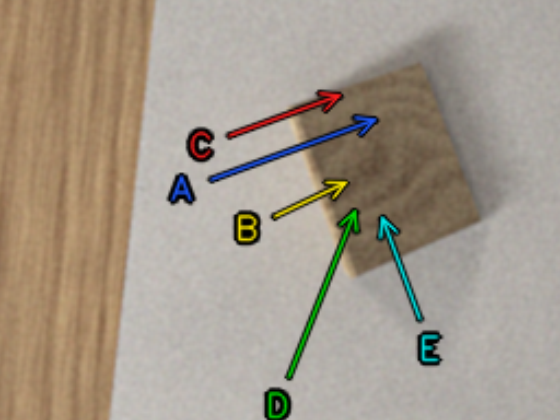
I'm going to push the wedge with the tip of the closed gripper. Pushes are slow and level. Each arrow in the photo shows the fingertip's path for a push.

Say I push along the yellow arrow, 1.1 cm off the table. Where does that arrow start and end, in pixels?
From [274, 216] to [345, 182]

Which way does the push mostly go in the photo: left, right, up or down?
right

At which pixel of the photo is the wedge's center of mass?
[366, 172]

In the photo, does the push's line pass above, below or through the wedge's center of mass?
Through it

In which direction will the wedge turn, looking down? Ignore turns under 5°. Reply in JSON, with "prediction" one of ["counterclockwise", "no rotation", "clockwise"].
{"prediction": "no rotation"}
